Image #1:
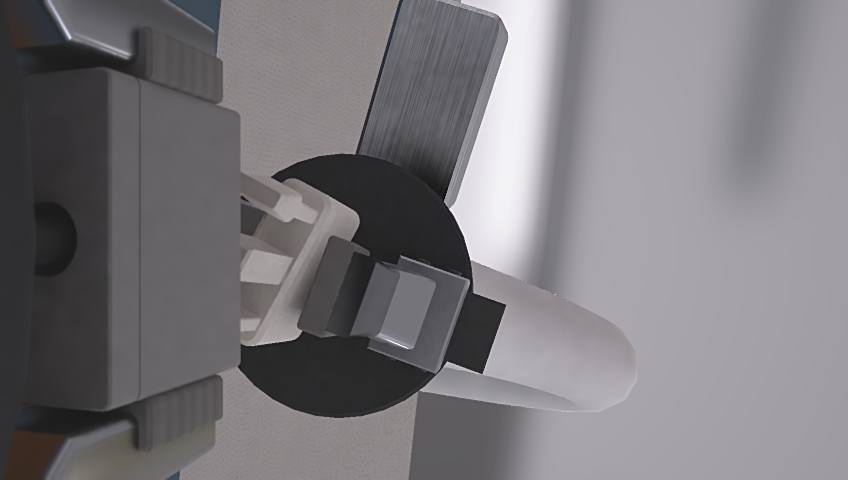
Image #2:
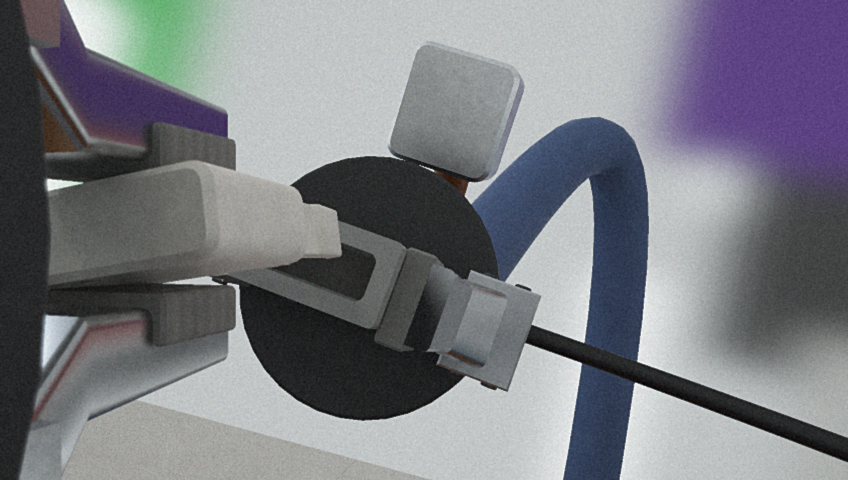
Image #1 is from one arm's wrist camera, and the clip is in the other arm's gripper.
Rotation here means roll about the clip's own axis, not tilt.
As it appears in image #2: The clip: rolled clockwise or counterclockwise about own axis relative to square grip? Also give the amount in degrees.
counterclockwise, 9 degrees

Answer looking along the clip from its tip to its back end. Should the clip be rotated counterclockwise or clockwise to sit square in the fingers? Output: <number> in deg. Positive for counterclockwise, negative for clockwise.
9
